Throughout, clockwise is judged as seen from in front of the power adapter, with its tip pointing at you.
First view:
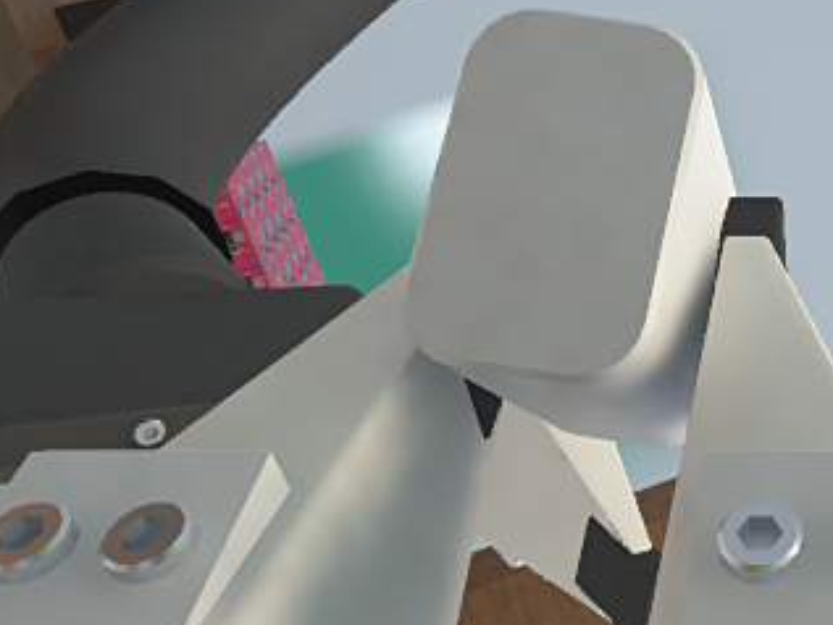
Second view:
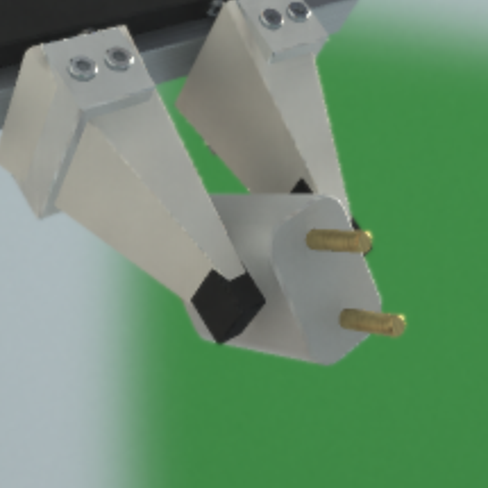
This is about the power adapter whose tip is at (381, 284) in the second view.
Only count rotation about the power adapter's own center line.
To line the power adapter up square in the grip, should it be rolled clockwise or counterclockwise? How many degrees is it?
clockwise, 9°
